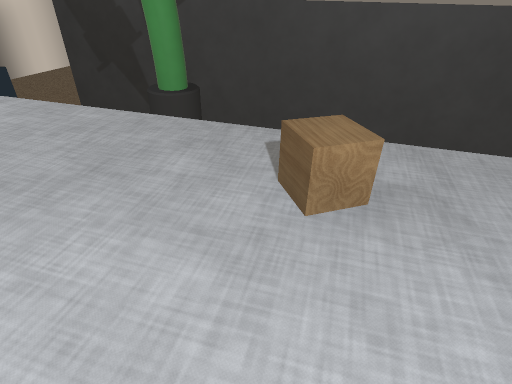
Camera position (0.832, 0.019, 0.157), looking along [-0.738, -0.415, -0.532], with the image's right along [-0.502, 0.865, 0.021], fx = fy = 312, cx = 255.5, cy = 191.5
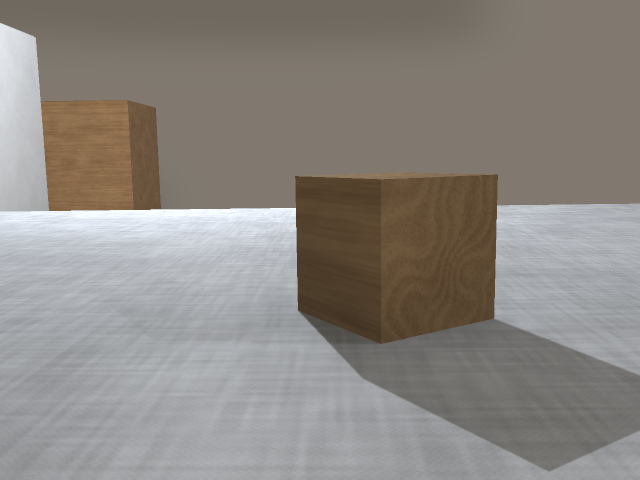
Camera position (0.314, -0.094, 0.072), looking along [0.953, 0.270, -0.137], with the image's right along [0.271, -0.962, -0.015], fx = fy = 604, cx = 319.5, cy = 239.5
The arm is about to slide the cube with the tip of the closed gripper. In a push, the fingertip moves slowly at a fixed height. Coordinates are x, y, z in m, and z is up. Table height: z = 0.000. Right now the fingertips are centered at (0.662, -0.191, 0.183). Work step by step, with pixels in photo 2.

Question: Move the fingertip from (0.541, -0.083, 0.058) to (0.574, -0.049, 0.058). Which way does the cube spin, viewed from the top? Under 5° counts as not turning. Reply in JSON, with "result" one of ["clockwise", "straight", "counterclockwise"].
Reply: Center of mass: (392, 245)
Path: (460, 192) to (384, 188)
Looking along the push, its line passes 0.006 m left of the center of mass.
Pushing on the left turns it clockwise.
Answer: {"result": "clockwise"}
